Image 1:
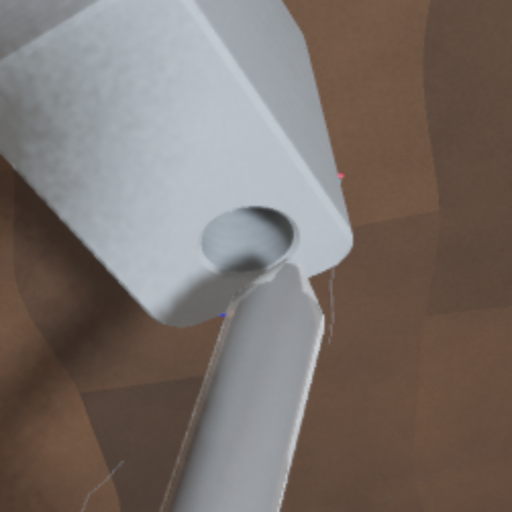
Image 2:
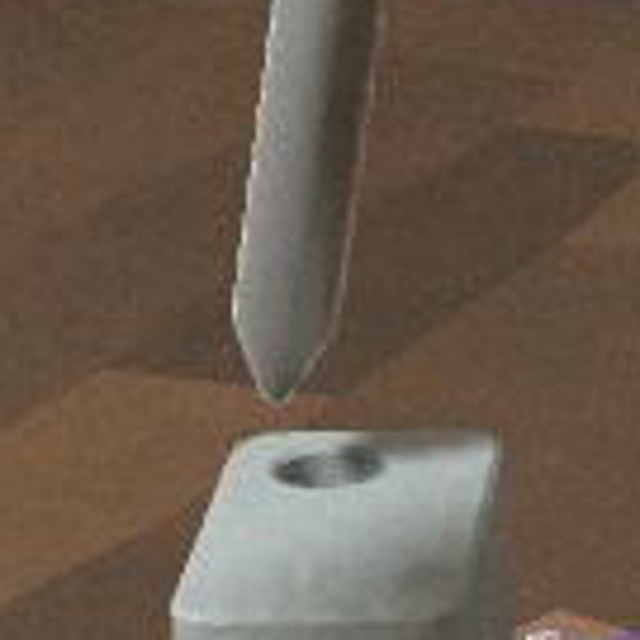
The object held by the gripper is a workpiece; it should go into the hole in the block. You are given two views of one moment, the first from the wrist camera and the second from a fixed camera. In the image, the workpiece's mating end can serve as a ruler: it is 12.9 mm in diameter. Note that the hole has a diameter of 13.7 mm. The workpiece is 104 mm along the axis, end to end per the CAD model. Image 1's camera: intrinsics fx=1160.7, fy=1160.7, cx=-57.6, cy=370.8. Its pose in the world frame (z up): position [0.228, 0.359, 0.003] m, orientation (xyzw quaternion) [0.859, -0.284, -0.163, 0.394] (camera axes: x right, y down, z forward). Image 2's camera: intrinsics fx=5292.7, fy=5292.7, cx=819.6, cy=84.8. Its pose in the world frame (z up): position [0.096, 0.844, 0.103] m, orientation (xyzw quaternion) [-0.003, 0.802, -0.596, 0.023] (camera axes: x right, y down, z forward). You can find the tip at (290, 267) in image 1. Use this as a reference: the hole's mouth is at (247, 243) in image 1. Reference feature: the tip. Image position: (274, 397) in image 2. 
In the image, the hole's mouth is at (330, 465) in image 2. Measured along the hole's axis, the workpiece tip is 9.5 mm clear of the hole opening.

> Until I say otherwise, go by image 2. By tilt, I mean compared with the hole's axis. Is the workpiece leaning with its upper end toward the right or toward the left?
Its upper end is leaning toward the right.

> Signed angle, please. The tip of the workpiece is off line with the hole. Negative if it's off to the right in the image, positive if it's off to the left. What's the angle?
9.6°

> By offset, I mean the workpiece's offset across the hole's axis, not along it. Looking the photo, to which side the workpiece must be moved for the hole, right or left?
Right

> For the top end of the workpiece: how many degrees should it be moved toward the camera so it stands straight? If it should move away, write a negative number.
-16.5°

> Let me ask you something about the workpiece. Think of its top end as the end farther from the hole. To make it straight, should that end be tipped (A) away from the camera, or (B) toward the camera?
A
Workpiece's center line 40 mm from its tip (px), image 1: (231, 469)
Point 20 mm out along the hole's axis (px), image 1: (263, 343)
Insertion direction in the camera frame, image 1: [0.06, -0.77, 0.64]
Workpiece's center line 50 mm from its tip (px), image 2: (322, 52)
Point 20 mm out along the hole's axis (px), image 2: (320, 311)
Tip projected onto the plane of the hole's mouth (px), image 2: (279, 470)
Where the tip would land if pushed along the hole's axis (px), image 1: (281, 221)

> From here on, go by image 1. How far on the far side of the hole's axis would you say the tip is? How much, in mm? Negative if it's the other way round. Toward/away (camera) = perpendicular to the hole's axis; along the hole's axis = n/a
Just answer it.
-3
